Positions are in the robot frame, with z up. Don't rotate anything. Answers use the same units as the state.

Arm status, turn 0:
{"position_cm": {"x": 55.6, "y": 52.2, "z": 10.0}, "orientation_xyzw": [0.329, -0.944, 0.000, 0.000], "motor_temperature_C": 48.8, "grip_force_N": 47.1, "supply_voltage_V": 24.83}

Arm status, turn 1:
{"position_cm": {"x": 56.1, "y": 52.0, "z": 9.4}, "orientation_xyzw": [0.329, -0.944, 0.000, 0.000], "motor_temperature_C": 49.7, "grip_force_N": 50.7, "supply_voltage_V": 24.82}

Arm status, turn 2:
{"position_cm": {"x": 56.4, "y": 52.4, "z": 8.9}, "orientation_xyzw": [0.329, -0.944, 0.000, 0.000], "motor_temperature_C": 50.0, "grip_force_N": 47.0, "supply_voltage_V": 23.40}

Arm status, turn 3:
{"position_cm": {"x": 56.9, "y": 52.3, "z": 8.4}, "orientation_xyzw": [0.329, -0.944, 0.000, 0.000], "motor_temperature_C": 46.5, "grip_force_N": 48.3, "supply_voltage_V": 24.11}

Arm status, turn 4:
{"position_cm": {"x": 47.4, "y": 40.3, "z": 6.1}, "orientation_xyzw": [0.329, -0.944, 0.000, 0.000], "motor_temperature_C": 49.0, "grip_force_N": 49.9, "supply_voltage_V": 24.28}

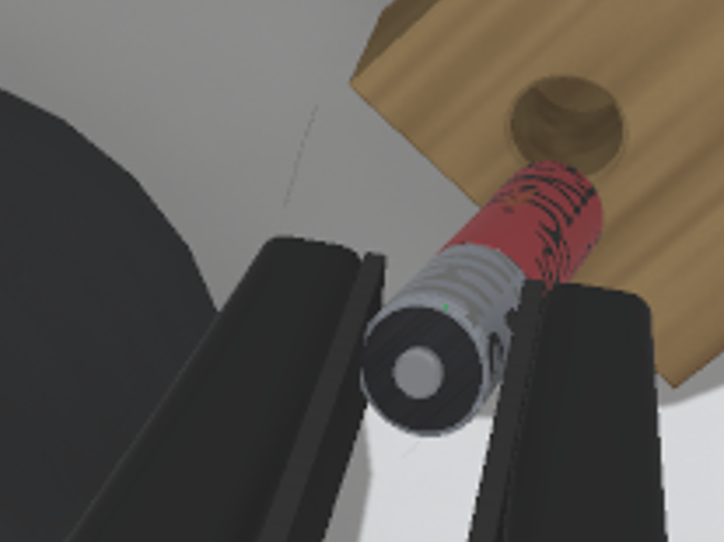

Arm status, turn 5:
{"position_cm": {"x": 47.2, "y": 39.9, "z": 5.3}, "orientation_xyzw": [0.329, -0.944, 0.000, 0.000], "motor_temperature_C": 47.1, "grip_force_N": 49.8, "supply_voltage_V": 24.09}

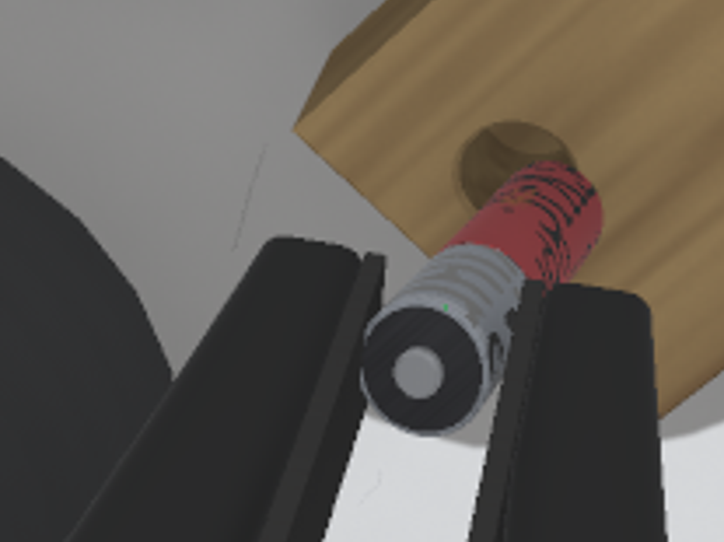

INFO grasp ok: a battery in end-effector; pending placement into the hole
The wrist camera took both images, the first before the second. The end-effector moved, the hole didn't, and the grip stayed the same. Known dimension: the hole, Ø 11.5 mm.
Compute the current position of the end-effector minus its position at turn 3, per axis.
{"x": -9.7, "y": -12.4, "z": -3.1}
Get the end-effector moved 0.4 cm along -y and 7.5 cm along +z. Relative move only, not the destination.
{"x": 0.0, "y": -0.4, "z": 7.5}
